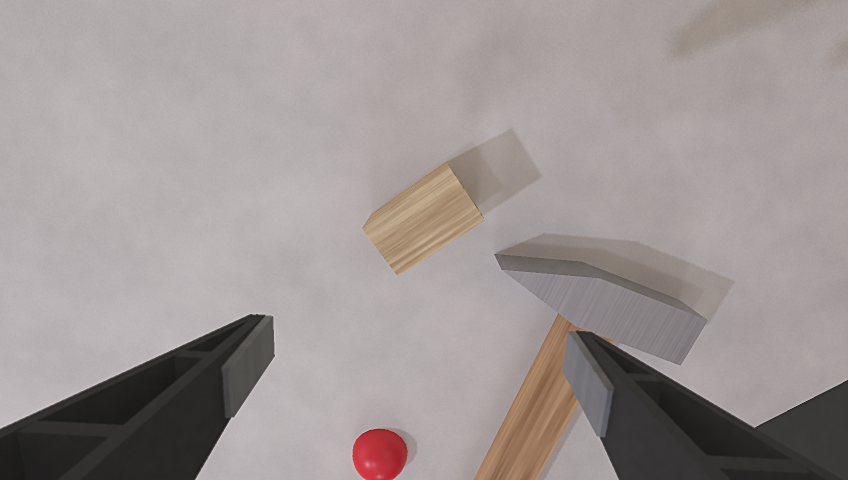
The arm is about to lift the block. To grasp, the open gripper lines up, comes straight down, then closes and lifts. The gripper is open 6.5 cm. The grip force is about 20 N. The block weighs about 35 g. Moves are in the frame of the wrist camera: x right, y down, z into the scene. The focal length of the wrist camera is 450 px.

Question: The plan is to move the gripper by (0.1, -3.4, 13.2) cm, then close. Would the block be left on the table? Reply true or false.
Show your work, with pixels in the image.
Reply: Open fingertips: (361, 216) and (486, 222)
Their height above the table: 2.4 cm
Way in: clear.
The fingers overlap it by 1.3 cm from their tips.
Width at the pads: 5.9 cm
Once gripped, the pads press on it head-on.
Weight: about 35 g
Center of mass: (423, 216), 0.1 cm horizontally from the middle of where it's gripped
The pads can hold that.
Answer: false

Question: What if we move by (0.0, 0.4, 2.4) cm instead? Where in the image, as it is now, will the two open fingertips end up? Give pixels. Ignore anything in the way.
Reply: (304, 330) and (538, 342)

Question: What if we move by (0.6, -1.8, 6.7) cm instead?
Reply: (350, 248) and (524, 256)
